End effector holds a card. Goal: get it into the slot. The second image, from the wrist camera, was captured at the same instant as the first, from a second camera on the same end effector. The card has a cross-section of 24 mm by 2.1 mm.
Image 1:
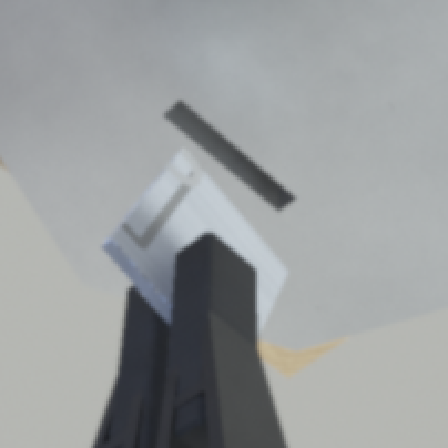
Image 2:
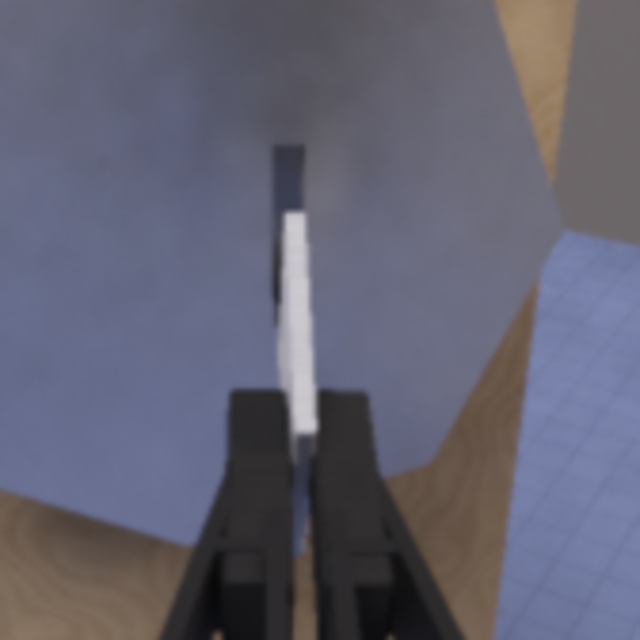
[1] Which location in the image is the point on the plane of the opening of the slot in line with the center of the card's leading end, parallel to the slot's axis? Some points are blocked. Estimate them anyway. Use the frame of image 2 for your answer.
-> x=288, y=237

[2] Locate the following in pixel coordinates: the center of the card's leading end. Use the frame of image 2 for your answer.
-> x=290, y=285

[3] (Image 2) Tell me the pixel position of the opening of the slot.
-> x=288, y=239

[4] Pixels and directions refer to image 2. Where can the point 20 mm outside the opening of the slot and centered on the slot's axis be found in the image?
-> x=291, y=309

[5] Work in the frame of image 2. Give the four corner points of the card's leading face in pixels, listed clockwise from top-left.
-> x=285, y=211, x=303, y=211, x=294, y=349, x=278, y=349

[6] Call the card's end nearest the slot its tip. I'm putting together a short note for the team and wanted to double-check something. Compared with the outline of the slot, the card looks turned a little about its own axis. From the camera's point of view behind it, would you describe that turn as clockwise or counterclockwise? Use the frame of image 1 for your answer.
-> Clockwise

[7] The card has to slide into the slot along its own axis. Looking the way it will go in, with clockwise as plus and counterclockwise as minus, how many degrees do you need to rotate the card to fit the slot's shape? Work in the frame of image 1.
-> -2°

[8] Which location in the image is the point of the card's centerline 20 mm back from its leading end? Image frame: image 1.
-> x=195, y=273

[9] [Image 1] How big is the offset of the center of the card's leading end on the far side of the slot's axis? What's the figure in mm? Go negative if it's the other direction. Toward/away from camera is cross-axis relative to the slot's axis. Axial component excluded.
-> 0.2

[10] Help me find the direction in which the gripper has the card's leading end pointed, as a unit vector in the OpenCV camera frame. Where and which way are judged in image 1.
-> [0.24, -0.43, 0.87]

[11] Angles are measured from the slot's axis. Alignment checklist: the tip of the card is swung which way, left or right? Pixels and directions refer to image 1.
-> right

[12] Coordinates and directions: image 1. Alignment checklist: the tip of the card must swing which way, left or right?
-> left

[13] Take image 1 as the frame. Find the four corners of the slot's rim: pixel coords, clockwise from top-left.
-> x=161, y=115, x=180, y=99, x=297, y=198, x=278, y=212

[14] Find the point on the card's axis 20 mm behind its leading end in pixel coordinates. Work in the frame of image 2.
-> x=295, y=412

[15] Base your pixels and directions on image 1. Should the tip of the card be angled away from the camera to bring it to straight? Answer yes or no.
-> no

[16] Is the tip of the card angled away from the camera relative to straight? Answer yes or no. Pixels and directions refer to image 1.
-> yes

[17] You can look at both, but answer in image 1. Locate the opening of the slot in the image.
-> x=231, y=157

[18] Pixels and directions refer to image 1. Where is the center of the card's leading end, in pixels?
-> x=232, y=213

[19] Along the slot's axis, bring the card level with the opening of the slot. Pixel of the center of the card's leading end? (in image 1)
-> x=233, y=159

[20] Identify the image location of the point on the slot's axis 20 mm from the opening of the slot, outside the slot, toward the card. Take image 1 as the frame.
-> x=230, y=237
